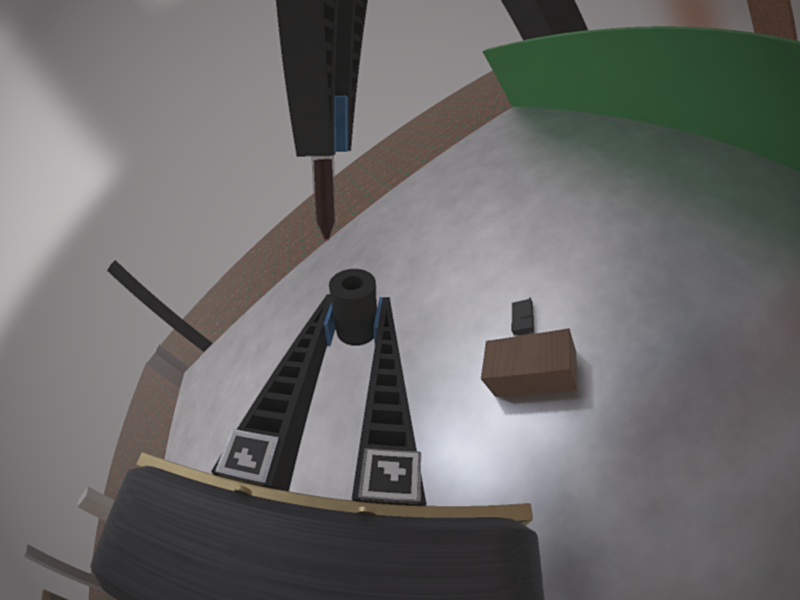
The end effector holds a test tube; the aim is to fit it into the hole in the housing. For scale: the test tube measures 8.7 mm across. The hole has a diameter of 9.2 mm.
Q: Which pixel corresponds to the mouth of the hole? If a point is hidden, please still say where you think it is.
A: (352, 282)

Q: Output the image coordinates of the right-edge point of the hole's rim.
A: (363, 281)

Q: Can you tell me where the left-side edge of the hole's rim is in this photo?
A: (341, 284)

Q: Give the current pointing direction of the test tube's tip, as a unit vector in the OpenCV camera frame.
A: [-0.03, 0.85, 0.53]

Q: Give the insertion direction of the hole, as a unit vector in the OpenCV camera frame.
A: [-0.02, 0.72, 0.70]

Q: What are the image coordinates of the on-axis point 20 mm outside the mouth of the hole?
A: (348, 243)

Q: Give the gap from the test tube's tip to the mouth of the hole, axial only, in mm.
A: 16.9 mm

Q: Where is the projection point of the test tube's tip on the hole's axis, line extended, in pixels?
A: (349, 249)

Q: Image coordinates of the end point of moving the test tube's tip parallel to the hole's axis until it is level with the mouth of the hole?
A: (331, 272)

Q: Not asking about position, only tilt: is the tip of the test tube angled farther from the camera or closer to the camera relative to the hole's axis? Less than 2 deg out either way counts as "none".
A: closer

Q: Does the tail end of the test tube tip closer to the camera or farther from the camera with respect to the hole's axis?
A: farther

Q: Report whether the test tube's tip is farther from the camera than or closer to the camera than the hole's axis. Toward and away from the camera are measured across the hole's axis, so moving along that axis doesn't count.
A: farther

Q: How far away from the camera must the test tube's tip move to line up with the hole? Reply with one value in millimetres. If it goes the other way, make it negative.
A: -9.1
